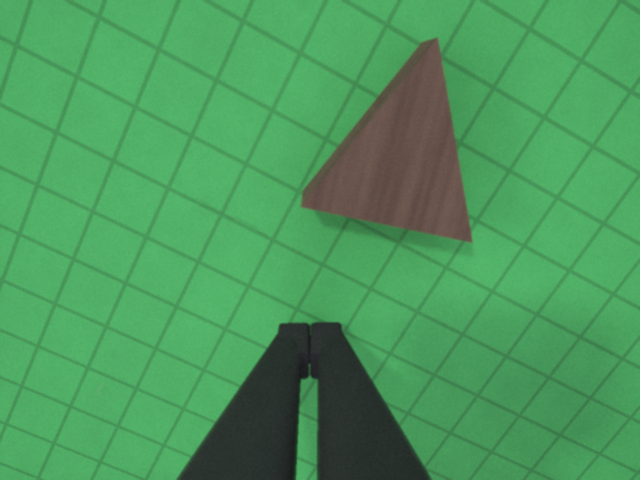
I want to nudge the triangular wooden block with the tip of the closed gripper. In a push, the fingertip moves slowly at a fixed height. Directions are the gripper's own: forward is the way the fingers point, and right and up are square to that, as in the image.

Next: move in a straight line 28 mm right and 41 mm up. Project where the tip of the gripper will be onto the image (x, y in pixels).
(416, 187)

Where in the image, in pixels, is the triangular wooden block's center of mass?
(397, 160)

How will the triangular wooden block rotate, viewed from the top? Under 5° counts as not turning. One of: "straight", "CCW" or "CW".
CCW

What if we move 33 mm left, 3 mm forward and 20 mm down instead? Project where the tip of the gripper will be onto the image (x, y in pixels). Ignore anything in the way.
(203, 391)
